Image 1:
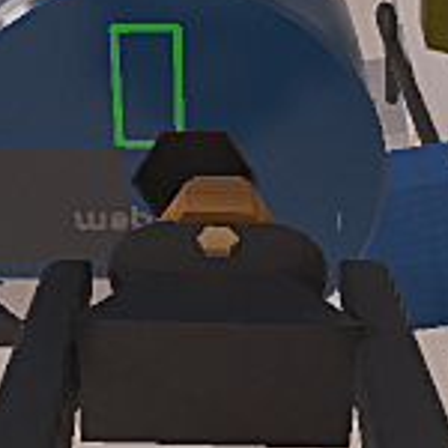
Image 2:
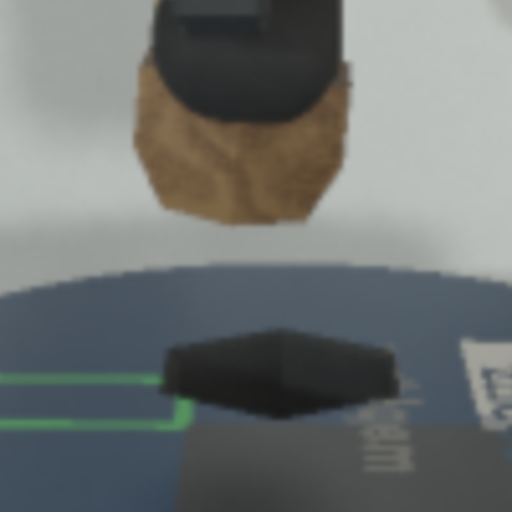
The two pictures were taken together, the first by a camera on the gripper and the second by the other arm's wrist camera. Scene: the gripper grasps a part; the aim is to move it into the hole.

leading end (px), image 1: (217, 205)
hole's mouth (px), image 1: (195, 181)
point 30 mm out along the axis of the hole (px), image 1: (192, 301)
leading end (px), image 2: (235, 203)
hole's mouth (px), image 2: (280, 371)
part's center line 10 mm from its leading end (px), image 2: (247, 77)
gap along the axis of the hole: 12 mm
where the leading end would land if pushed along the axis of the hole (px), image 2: (235, 355)
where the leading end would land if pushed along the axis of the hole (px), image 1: (217, 161)

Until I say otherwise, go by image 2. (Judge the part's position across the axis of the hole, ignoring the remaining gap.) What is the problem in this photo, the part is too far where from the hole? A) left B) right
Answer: A

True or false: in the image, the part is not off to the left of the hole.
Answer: False

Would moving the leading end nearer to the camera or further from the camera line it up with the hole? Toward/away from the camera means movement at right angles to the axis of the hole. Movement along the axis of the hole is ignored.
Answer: nearer

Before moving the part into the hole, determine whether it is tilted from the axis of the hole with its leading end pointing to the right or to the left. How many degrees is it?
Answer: 5° left

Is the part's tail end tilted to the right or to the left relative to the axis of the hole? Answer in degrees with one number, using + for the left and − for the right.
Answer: -5
